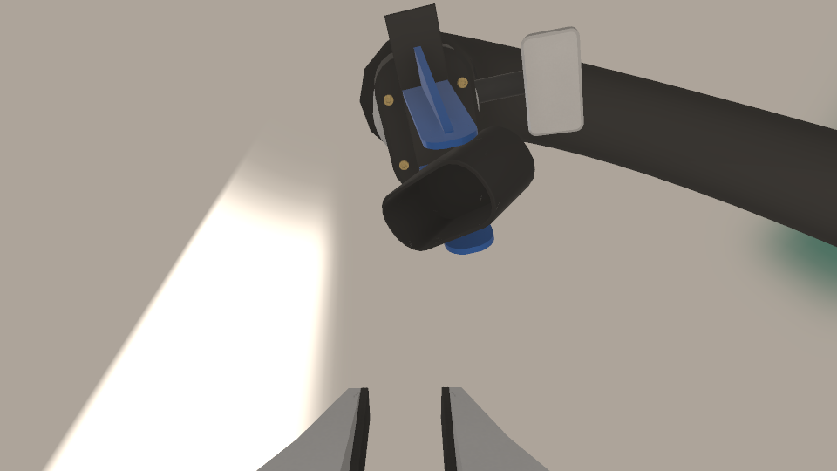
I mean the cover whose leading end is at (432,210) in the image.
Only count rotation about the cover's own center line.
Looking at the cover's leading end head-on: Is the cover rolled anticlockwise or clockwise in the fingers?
anticlockwise
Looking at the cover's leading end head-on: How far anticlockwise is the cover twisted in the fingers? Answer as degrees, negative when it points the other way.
27
